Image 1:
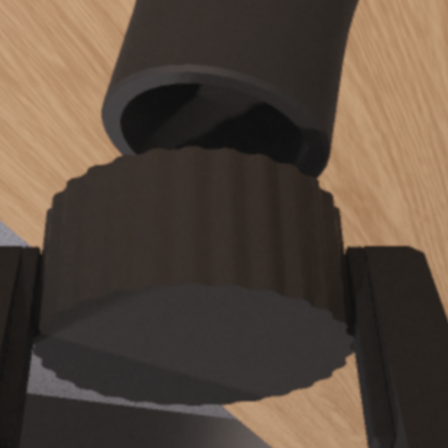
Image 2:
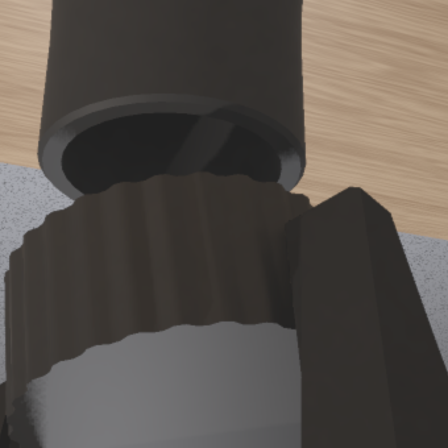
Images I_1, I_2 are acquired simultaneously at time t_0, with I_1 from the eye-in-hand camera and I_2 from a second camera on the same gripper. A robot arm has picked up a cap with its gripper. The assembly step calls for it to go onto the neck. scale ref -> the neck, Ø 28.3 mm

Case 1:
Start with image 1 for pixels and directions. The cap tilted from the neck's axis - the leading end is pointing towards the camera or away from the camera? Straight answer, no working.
Away

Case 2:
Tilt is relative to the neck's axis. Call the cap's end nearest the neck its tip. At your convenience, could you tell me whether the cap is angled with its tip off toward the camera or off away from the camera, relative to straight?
Away

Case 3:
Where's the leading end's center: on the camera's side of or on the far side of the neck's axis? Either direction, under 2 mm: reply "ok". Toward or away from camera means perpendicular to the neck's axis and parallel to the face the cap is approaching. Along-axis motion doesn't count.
ok

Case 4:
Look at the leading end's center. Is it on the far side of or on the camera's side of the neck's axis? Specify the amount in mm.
1.0 mm to the far side

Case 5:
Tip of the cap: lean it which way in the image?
Right

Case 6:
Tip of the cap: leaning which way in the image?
Left
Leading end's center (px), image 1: (193, 227)
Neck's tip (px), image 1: (212, 142)
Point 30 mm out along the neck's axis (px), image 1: (156, 383)
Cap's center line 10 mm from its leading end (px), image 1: (193, 309)
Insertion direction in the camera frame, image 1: [0.20, -0.78, 0.59]
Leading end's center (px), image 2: (173, 272)
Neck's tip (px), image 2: (171, 169)
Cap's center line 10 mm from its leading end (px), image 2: (185, 364)
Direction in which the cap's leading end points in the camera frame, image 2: [-0.11, -0.76, 0.64]
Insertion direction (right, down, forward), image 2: [0.04, -0.85, 0.52]
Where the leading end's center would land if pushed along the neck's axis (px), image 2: (176, 173)
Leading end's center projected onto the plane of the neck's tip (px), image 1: (212, 146)

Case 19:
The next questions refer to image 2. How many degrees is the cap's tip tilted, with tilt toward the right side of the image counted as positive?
-8°

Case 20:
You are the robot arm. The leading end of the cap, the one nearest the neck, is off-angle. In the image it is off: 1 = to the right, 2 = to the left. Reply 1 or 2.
2
